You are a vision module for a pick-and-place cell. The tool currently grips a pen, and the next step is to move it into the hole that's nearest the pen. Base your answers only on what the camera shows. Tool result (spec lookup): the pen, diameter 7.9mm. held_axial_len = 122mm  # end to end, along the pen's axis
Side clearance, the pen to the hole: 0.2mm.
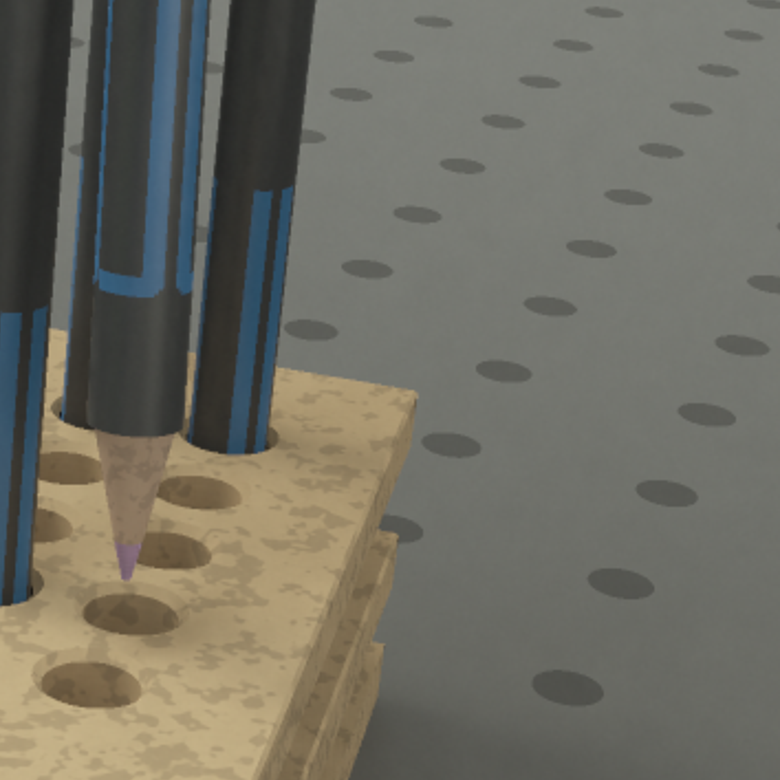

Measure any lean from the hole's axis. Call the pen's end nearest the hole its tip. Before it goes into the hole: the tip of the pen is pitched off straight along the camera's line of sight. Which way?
Toward the lens
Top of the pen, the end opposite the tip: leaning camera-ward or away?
Away
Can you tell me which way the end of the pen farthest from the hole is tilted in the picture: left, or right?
Left
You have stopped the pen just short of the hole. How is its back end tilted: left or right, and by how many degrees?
Left, 2°
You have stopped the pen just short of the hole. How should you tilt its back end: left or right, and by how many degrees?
Right, 2°
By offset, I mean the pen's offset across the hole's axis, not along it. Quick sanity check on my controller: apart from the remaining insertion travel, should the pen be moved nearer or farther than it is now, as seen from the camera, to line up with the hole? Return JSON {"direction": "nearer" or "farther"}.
{"direction": "nearer"}
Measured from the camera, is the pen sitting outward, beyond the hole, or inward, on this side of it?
Outward
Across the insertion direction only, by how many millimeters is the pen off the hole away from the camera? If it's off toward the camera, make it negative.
+3 mm
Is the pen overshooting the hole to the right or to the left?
right
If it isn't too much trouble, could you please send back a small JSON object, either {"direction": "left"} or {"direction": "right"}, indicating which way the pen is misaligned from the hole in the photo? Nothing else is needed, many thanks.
{"direction": "right"}
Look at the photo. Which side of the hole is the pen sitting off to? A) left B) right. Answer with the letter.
B
